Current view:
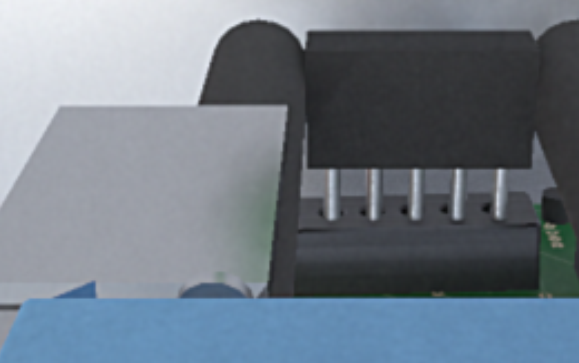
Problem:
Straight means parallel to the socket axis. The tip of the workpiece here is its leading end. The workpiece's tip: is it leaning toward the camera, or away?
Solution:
away
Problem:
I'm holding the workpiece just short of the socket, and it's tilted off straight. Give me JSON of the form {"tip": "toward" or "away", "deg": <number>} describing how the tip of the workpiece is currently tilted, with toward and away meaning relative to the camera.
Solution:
{"tip": "away", "deg": 6}
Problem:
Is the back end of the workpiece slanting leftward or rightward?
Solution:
It slants rightward.
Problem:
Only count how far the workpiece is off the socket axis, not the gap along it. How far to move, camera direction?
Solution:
3 mm away from the camera.
